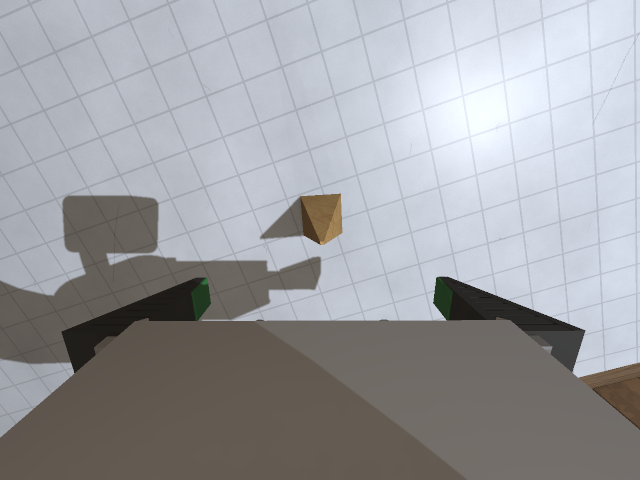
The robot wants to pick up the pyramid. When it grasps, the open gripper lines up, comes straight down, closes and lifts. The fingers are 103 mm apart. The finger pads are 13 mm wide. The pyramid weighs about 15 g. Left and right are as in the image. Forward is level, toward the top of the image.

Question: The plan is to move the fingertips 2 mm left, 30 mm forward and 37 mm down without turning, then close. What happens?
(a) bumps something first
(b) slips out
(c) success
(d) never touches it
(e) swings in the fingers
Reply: d

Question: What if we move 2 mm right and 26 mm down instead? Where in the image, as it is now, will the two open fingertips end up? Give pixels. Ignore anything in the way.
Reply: (231, 268) and (418, 268)

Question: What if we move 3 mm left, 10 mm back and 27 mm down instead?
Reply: (224, 284) and (407, 283)

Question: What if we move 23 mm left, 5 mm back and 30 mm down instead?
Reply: (191, 274) and (372, 273)

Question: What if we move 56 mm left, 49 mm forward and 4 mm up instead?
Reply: (49, 182) and (309, 180)
